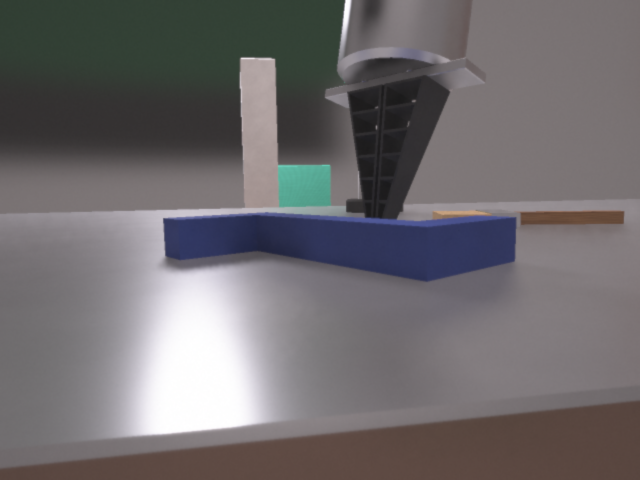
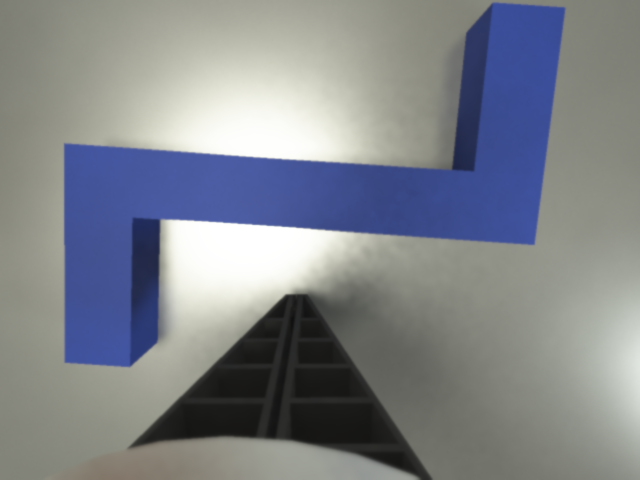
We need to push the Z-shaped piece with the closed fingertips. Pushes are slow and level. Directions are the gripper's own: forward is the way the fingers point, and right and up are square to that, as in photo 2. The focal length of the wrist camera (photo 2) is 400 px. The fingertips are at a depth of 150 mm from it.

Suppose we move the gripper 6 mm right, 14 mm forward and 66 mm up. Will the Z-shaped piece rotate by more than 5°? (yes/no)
no

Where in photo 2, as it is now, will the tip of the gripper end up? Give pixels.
(309, 120)

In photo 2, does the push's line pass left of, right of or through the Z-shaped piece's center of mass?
Through it

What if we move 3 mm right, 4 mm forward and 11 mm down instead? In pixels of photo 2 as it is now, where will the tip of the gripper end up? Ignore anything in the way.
(306, 327)

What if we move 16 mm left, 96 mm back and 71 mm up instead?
(38, 102)

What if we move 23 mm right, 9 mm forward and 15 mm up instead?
(356, 259)

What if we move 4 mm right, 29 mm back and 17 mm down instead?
(306, 397)

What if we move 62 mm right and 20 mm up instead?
(468, 254)
